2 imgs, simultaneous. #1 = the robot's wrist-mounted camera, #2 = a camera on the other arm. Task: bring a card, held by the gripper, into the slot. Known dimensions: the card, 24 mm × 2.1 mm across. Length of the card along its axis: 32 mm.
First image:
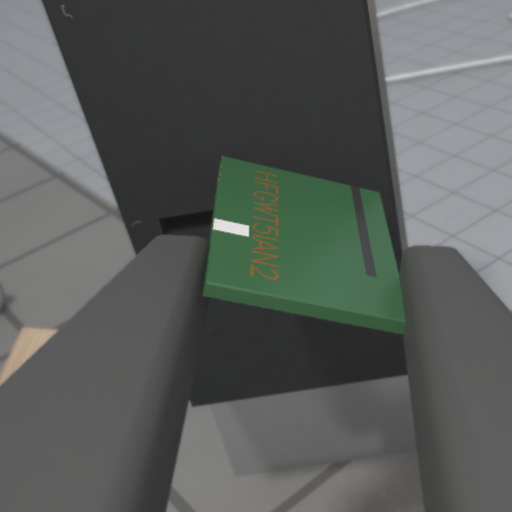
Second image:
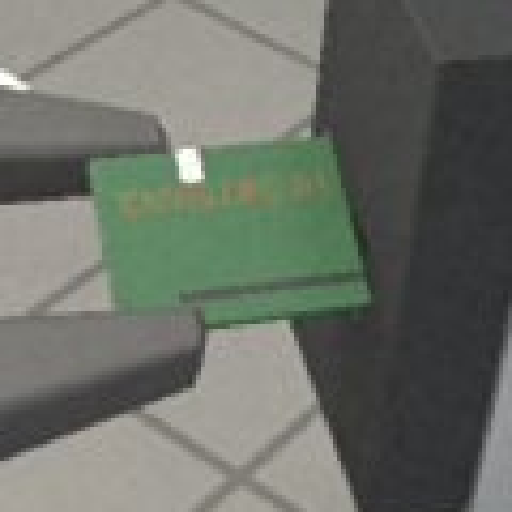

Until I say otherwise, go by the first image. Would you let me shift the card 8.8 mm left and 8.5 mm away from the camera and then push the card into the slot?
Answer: No. Turn the card 26 degrees counterclockwise, as seen from its rear end. Then make that move, and push it straight in.
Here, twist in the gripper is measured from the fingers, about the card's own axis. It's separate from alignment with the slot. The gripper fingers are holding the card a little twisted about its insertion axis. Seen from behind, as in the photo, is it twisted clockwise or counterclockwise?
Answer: Clockwise
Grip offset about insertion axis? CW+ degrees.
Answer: +13°
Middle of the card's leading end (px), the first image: (300, 180)
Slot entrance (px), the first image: (239, 214)
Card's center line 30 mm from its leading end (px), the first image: (308, 299)
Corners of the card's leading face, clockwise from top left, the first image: (222, 155), (379, 191), (374, 203), (219, 168)
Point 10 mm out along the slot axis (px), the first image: (235, 249)
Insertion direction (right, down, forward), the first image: [-0.04, -0.55, 0.83]
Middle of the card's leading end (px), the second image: (349, 220)
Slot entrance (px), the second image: (344, 201)
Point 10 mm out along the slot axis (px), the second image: (273, 208)
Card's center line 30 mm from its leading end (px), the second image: (119, 247)
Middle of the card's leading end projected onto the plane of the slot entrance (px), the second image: (371, 218)
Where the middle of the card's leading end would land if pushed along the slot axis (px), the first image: (300, 171)
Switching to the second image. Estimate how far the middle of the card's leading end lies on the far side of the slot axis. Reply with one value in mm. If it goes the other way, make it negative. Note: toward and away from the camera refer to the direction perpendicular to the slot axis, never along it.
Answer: -12.0
